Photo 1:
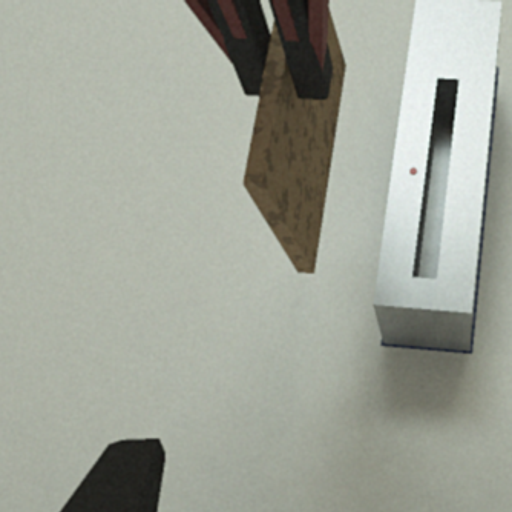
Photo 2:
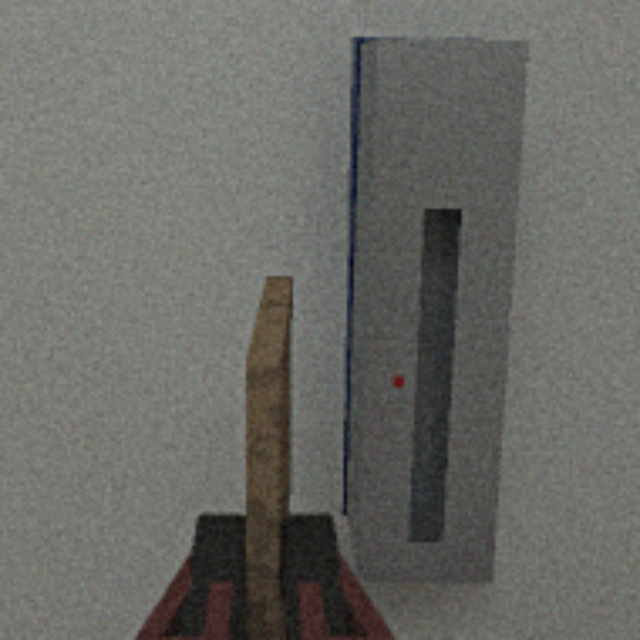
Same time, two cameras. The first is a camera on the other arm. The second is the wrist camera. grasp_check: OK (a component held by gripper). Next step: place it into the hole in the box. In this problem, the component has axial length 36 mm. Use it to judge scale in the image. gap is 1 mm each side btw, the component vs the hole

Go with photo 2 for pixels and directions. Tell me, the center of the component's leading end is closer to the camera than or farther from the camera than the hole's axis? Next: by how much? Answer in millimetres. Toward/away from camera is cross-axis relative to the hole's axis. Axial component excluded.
0.0 mm

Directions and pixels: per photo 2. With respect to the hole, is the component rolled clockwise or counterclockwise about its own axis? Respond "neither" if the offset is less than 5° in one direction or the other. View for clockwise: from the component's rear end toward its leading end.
neither

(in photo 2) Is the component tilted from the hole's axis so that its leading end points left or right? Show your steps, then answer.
Leading end at (278, 449)
30 mm back along its center line: (266, 559)
If it were straight, that would be at (281, 553)
The difference has a component of 16.7 px left
At about 8.53 px/mm, that's 16.7 / 8.53 = 2.0 mm
Its rear end leans asin(2.0 / 30) = 4° that way, so its leading end points right
Answer: Right

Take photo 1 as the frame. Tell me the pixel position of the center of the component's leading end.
(323, 164)

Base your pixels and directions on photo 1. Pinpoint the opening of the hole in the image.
(436, 173)

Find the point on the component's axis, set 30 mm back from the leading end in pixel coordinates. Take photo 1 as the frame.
(286, 75)

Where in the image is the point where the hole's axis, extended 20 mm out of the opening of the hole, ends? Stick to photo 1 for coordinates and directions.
(434, 120)

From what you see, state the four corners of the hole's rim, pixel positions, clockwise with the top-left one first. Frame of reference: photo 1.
(436, 77), (459, 78), (437, 279), (411, 277)

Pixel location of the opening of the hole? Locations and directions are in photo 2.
(433, 381)

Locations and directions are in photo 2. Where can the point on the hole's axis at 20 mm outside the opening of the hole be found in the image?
(459, 429)

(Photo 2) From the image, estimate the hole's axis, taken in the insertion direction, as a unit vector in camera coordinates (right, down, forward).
[0.00, -0.20, 0.98]

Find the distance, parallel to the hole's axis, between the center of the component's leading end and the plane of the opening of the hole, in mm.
11.0 mm

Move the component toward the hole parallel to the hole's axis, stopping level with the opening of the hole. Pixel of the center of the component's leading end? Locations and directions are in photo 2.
(277, 422)

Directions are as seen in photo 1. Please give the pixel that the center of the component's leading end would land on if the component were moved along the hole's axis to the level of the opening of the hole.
(331, 191)

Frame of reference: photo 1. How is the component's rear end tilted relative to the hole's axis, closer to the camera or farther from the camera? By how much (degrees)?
Closer, 1°
